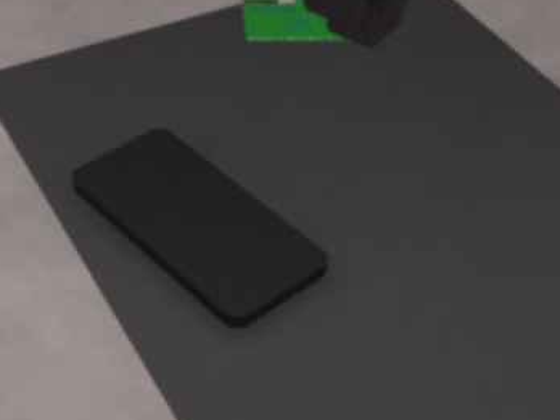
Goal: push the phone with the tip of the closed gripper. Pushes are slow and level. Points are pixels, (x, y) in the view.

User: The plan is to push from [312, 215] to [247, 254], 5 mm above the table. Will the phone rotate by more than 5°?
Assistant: Yes
